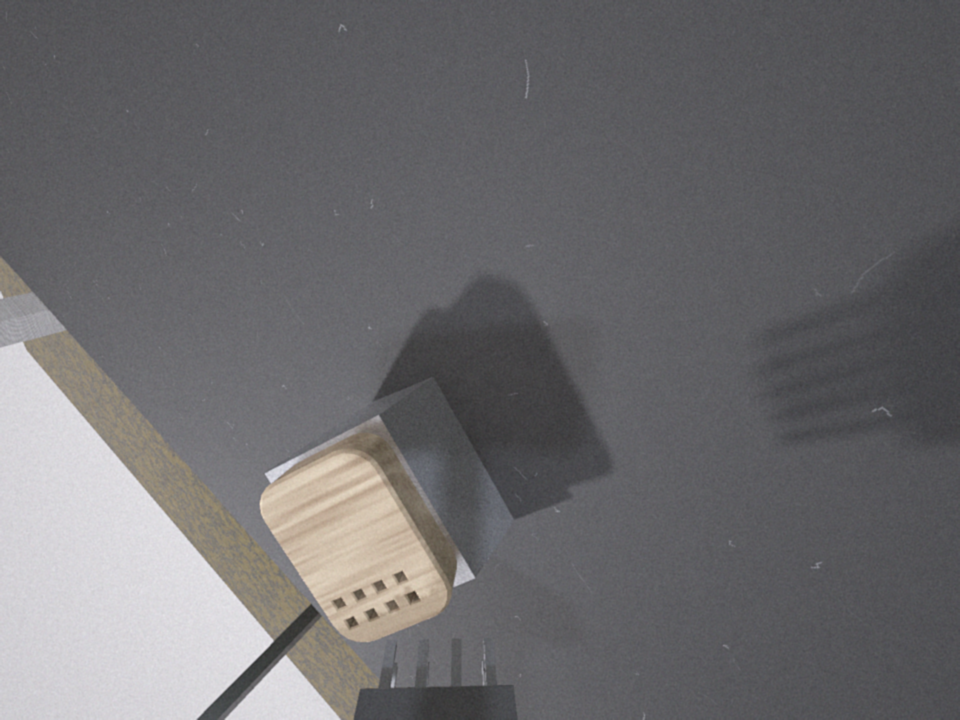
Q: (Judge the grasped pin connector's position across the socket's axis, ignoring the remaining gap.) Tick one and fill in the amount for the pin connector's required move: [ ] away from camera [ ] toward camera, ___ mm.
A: Away from camera, 18.0 mm
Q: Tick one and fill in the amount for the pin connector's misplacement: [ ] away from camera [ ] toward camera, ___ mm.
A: Toward camera, 18.0 mm
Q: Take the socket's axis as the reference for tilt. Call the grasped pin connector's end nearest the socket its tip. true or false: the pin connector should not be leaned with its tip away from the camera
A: false
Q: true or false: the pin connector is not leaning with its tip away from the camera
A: true
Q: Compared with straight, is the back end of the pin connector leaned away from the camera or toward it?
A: Away from the camera
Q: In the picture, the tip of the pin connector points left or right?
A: left
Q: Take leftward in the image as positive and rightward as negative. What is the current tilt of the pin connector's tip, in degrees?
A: 10°
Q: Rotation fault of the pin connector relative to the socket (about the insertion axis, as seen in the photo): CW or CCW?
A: CW
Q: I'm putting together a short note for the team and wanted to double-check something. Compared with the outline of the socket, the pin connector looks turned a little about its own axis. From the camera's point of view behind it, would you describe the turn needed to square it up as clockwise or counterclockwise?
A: Counterclockwise
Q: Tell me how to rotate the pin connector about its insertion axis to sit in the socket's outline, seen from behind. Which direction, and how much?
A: Counterclockwise, 30 degrees
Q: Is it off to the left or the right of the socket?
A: right
